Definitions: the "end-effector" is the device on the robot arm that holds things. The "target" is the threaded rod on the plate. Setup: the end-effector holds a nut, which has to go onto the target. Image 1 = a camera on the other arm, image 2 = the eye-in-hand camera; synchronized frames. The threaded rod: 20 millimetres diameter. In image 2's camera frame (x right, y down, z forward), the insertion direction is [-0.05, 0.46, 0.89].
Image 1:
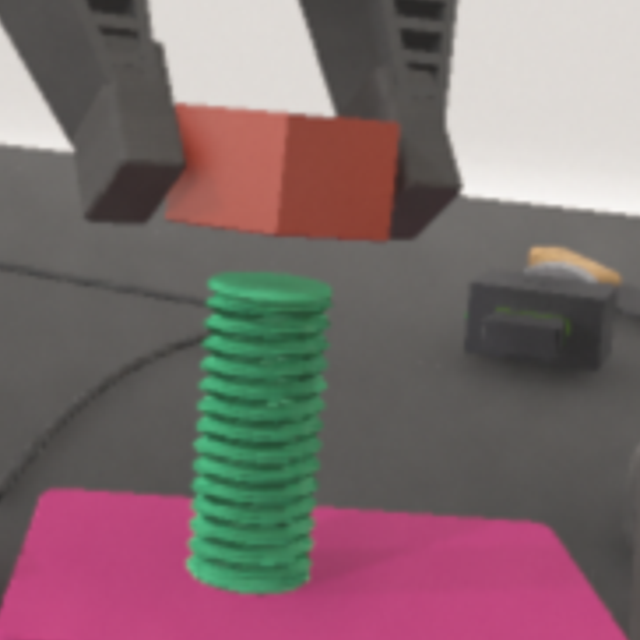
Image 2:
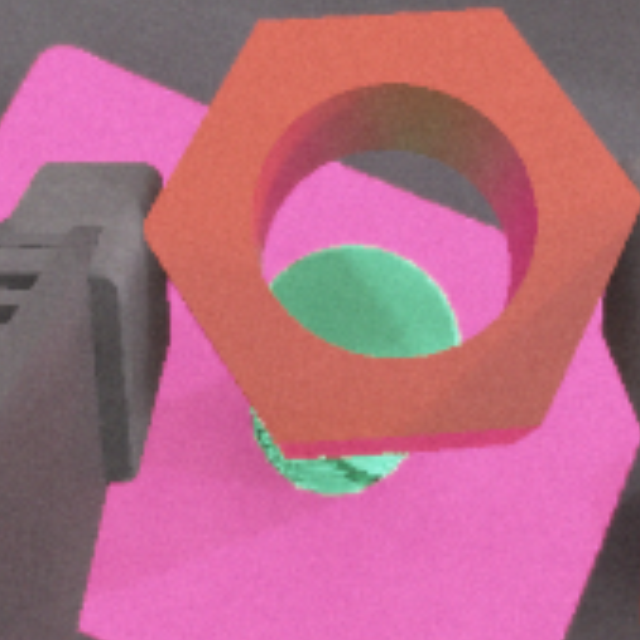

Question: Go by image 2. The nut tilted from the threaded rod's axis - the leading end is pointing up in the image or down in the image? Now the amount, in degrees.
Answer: 2.5 degrees up

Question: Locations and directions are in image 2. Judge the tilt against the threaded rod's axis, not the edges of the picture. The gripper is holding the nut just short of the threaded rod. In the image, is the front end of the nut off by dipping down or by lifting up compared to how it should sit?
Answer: up

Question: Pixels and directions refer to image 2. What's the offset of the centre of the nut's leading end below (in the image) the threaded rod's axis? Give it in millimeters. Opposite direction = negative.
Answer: -5

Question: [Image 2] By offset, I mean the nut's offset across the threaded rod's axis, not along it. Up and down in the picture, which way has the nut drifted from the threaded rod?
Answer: Up

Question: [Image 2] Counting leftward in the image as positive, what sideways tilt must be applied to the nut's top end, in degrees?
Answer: -2.5°
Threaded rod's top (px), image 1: (270, 282)
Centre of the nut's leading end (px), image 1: (276, 227)
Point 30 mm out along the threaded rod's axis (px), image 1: (285, 86)
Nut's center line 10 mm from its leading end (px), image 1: (282, 160)
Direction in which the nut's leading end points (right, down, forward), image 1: [-0.09, 0.99, 0.07]
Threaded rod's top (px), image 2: (354, 344)
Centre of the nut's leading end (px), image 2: (386, 266)
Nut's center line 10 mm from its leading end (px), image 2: (391, 239)
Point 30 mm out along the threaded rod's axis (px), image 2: (378, 259)
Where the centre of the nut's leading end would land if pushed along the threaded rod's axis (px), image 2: (379, 291)
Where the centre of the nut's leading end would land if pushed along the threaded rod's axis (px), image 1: (271, 288)
